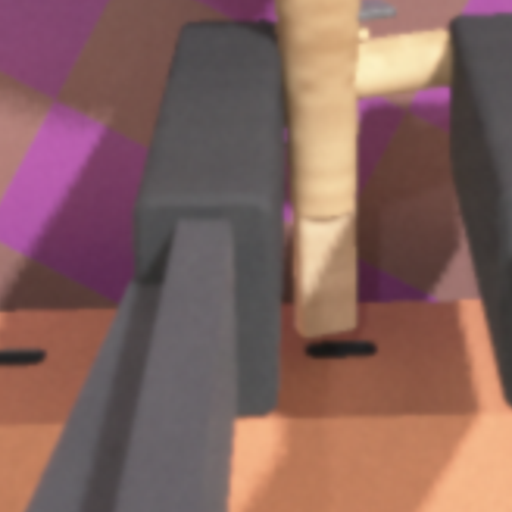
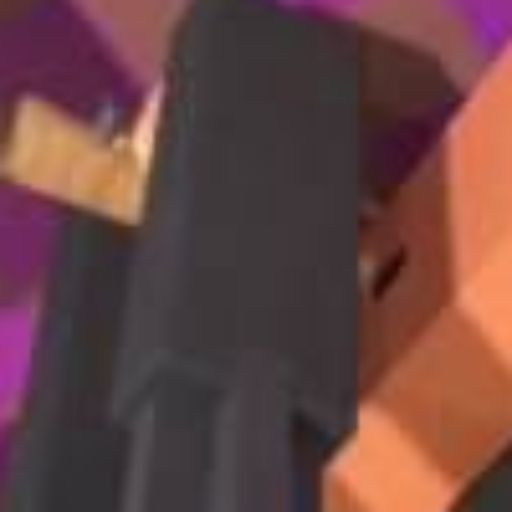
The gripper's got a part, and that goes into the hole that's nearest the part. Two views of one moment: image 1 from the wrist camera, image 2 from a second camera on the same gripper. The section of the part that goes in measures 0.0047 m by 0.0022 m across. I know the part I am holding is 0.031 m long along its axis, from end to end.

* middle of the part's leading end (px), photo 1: (326, 327)
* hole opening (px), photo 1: (340, 349)
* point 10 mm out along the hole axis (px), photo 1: (337, 226)
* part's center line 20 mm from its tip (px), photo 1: (319, 77)
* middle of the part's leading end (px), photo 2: (361, 278)
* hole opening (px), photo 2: (389, 273)
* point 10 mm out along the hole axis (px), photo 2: (281, 231)
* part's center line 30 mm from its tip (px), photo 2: (23, 139)
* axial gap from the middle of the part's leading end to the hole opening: 2.1 mm
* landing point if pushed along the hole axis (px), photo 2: (383, 286)
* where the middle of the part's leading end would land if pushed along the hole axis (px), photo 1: (327, 353)
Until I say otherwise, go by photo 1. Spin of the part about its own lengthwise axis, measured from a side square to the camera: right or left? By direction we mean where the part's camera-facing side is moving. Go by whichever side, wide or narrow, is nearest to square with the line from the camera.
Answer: right
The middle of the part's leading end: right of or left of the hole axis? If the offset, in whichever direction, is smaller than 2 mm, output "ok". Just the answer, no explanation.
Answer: ok
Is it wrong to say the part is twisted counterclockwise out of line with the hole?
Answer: No
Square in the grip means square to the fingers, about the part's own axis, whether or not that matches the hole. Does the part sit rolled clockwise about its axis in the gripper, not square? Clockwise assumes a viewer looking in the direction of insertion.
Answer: no
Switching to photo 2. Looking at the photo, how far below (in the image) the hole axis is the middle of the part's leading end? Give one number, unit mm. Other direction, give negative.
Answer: +1.2
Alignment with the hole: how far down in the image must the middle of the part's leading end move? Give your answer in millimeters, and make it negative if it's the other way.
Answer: -1.2
